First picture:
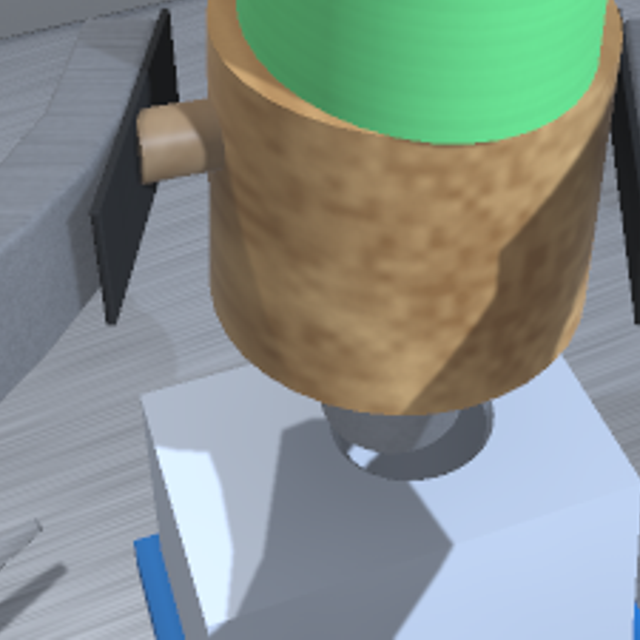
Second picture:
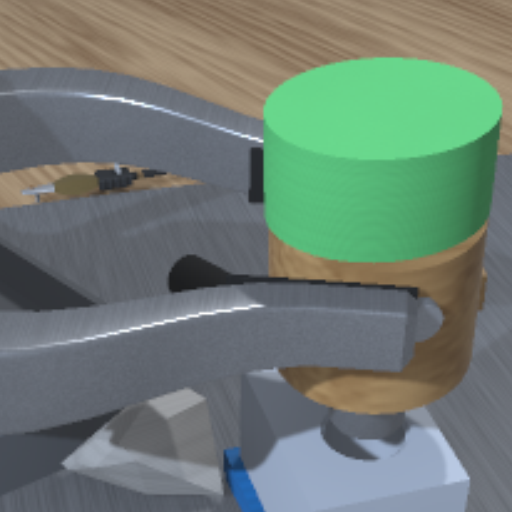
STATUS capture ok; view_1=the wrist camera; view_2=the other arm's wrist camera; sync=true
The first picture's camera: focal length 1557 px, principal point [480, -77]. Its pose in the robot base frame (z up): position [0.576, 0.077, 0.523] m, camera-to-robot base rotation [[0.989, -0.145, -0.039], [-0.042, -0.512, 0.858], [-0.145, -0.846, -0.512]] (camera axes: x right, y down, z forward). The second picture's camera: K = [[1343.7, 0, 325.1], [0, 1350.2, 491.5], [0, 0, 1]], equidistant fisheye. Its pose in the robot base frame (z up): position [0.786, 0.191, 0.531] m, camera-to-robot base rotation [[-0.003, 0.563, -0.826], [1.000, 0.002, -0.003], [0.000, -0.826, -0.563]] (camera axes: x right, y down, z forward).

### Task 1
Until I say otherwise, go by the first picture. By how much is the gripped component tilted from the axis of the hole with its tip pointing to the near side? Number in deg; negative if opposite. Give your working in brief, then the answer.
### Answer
If it were straight, the gripped component would be seen about 45° from end-on
It's seen about 43° from end-on
Its tail end leans 45 - 43 = 2° to the near side, so its tip points to the far side
Answer: -2
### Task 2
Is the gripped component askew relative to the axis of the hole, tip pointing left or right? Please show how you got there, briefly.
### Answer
Tip at [391, 400]
50 mm back along its center line: [415, 24]
If it were straight, that would be at [377, 15]
The difference has a component of 38.0 px right
At about 10.44 px/mm, that's 38.0 / 10.44 = 3.6 mm
Its tail end leans asin(3.6 / 50) = 4° that way, so its tip points left
Answer: left
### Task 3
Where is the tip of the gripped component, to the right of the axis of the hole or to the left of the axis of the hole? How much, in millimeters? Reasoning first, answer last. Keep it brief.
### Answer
Tip at [391, 400], hole at [412, 416]
Gap along the axis ≈ 2.4 mm
Pushed straight in, it lands at [391, 416]
Its miss has a component of 20.7 px left
Scale that way ≈ 8.95 px/mm
Offset = 20.7 / 8.95 = 2.3 mm
Answer: left, 2.3 mm
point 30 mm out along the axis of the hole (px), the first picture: [406, 202]
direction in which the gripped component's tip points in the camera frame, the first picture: [-0.07, 0.87, 0.49]
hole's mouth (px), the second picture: [365, 430]
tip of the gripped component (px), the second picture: [366, 414]
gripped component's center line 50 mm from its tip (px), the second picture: [378, 211]
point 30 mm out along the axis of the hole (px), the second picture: [376, 309]
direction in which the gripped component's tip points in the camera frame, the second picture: [-0.02, 0.68, 0.73]
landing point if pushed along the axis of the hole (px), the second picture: [365, 423]
